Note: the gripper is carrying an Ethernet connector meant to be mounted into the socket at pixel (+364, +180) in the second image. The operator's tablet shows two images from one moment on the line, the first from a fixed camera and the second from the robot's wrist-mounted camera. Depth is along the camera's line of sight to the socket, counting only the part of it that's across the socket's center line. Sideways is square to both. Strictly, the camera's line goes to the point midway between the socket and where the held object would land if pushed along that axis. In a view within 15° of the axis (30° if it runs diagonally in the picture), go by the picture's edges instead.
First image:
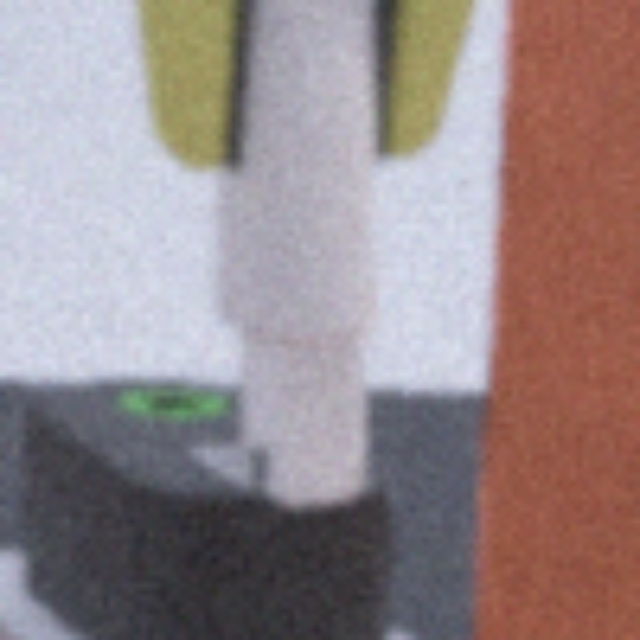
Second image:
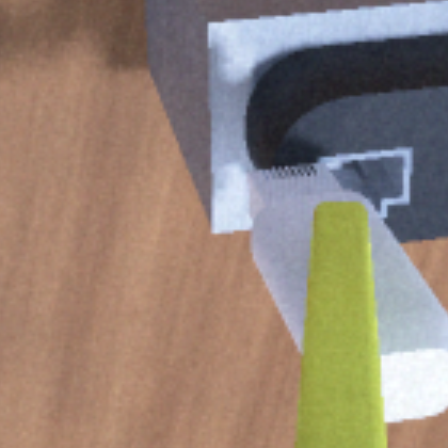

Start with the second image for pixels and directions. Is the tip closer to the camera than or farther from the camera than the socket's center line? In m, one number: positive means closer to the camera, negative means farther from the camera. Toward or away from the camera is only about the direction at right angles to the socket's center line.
0.0058
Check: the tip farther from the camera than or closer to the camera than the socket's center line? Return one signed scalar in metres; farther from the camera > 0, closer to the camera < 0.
-0.0058
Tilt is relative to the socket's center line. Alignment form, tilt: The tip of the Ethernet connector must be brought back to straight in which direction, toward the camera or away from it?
The tip must be brought back 2° toward the camera.
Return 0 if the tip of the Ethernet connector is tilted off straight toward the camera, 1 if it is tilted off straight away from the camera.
1
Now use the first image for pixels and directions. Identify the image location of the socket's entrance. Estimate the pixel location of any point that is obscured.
(262, 464)
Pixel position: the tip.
(298, 489)
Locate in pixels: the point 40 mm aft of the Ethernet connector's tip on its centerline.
(291, 49)
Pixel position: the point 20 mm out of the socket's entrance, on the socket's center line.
(270, 251)
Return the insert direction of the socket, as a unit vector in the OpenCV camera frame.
[-0.06, 0.96, 0.26]
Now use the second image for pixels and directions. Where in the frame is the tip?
(285, 187)
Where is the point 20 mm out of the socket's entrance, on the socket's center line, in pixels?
(403, 247)
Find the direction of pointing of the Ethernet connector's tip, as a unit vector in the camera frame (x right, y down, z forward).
[-0.21, -0.49, 0.85]
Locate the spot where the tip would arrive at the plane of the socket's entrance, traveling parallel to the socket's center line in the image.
(285, 185)
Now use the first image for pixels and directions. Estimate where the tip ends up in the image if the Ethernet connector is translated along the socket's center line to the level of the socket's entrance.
(298, 493)
